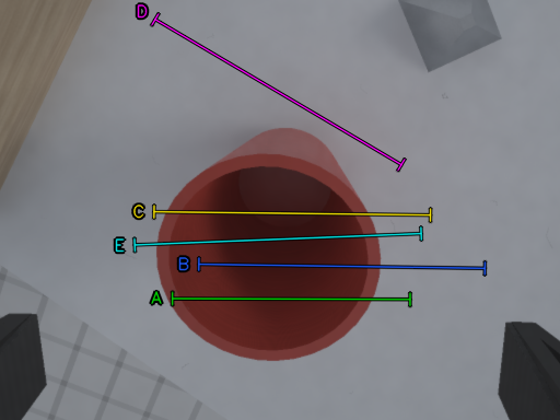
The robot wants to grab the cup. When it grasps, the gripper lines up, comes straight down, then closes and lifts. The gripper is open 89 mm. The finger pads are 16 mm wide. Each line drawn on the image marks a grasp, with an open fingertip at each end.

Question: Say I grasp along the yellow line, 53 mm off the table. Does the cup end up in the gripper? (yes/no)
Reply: yes
